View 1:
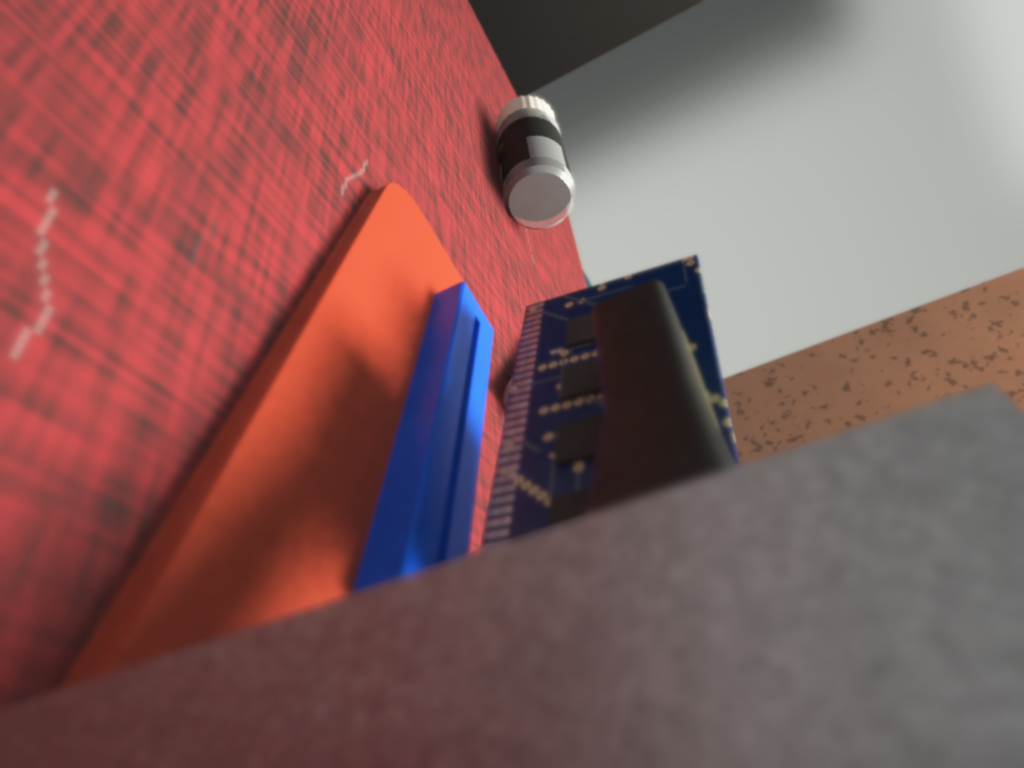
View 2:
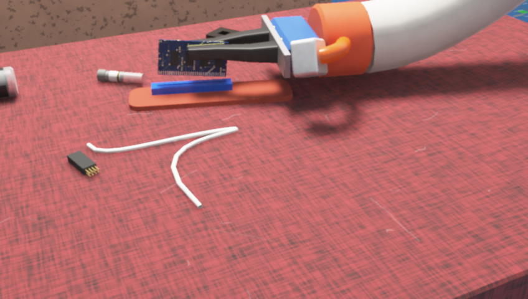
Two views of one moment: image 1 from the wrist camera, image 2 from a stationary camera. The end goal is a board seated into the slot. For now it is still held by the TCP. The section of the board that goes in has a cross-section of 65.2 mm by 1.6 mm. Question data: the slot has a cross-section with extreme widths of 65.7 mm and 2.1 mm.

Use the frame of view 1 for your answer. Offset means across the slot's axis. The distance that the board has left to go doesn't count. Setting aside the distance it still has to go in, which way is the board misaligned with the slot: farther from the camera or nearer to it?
Farther
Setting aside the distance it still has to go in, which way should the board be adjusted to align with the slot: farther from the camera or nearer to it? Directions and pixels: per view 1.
Nearer
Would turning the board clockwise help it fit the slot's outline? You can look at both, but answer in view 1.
Yes.
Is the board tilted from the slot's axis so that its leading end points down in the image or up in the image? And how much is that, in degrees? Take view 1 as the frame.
Up, 7°
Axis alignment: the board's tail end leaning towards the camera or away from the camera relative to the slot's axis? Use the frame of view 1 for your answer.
Towards
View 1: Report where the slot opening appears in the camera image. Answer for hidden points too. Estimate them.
(463, 416)
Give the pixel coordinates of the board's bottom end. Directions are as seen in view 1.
(506, 418)
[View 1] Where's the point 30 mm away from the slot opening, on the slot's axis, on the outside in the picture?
(635, 347)
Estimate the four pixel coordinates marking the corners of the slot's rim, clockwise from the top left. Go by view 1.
(475, 316), (480, 324), (443, 576), (435, 566)
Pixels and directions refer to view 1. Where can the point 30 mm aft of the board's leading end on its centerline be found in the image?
(691, 372)
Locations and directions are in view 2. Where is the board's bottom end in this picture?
(192, 75)
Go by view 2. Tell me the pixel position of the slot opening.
(191, 83)
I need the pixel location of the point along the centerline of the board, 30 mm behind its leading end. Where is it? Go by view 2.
(193, 45)
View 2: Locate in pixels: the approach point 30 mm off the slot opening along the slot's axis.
(189, 53)
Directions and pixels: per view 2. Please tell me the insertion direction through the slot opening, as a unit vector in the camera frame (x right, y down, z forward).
[0.00, 0.86, 0.51]
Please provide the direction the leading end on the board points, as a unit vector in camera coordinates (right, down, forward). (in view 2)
[-0.10, 0.90, 0.43]
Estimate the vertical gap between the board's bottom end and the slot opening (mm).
6.6 mm
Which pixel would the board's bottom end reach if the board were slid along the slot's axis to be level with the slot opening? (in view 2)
(192, 81)
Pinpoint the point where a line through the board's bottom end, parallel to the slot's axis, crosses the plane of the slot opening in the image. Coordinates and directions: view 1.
(471, 432)
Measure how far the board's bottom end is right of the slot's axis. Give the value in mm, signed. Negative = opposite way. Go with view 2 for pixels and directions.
0.9
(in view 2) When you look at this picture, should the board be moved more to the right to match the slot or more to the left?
left
